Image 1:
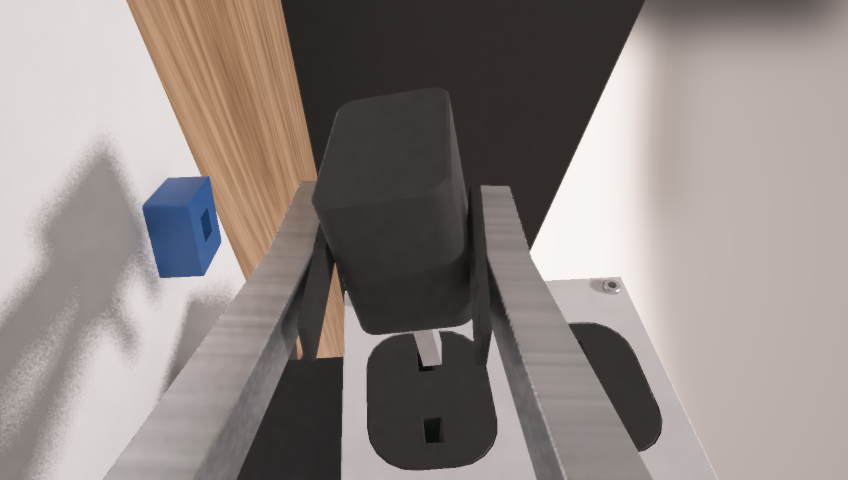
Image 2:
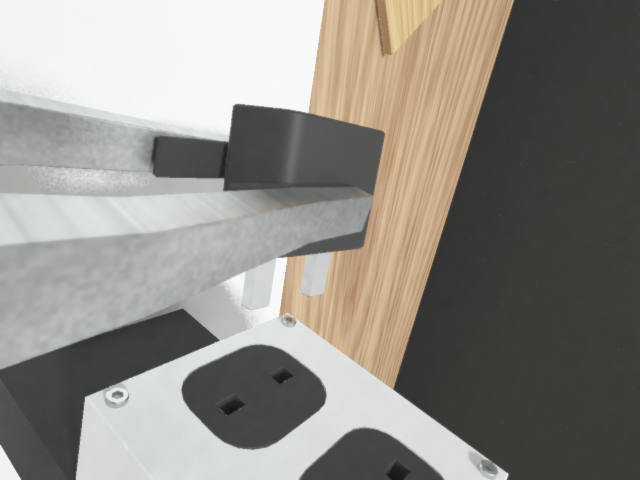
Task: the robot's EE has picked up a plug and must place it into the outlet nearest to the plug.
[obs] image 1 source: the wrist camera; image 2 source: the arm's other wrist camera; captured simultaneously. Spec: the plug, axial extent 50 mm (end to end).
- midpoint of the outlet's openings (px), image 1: (429,393)
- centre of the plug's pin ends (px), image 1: (433,318)
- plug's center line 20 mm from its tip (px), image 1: (417,257)
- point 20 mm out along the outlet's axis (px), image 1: (431,350)
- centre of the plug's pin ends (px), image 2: (285,300)
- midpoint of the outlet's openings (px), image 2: (258,388)
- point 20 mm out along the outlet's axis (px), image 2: (274,336)
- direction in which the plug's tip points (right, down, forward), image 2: [-0.16, 0.96, 0.22]
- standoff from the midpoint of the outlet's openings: 32.8 mm
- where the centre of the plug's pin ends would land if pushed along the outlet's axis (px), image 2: (258,388)
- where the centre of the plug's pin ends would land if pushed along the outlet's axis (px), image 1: (429,393)

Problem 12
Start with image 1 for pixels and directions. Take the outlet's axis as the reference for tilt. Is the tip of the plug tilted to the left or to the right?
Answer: The tip is tilted to the right.

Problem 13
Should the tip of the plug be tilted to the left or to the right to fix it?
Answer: The tip should be tilted to the left.

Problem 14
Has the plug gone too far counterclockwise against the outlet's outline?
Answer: No

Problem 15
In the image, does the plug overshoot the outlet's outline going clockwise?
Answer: Yes.

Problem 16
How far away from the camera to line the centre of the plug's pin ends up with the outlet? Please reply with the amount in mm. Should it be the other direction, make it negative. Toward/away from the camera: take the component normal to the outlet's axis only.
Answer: 0.1

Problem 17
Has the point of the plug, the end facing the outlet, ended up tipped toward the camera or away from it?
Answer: Toward the camera

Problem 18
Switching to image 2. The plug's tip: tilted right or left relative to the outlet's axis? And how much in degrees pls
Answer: 8° right
